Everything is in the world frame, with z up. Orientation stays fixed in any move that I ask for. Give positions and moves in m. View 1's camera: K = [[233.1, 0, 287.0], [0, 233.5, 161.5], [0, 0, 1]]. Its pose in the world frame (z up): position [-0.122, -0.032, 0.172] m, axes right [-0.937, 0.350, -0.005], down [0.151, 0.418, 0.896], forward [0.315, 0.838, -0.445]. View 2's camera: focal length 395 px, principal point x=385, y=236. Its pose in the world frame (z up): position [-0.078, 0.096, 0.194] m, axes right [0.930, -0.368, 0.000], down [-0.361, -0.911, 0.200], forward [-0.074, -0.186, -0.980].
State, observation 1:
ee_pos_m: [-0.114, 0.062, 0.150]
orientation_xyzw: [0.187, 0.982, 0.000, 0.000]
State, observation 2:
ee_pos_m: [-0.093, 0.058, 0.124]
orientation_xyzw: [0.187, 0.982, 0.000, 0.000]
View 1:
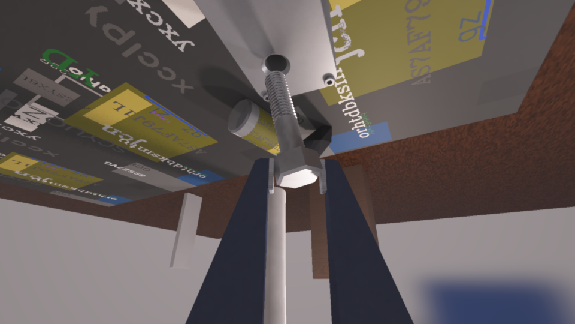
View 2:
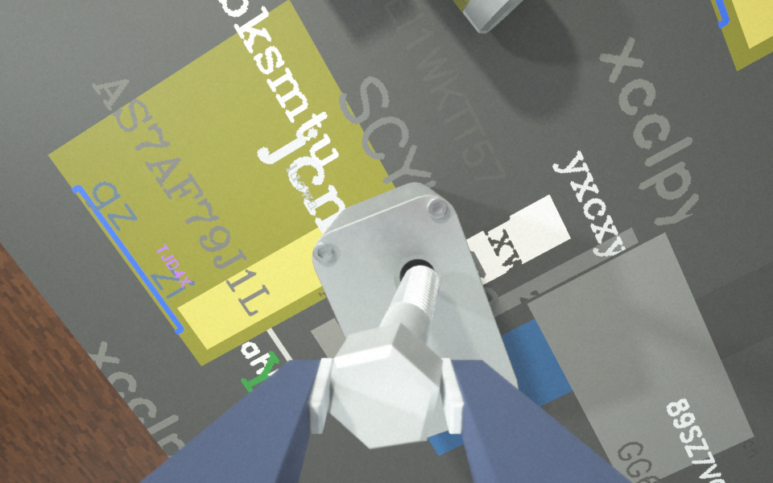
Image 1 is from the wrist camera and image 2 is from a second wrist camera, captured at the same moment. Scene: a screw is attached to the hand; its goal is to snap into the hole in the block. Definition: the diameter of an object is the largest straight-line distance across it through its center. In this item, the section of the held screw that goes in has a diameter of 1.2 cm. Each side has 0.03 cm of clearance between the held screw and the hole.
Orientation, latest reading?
[0.187, 0.982, 0.000, 0.000]

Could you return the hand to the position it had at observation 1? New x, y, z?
[-0.114, 0.062, 0.150]

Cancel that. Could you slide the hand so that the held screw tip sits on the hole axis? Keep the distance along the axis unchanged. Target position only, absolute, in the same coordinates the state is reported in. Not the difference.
[-0.094, 0.057, 0.124]

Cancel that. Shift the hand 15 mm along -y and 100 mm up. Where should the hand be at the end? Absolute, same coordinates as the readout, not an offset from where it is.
[-0.093, 0.043, 0.224]
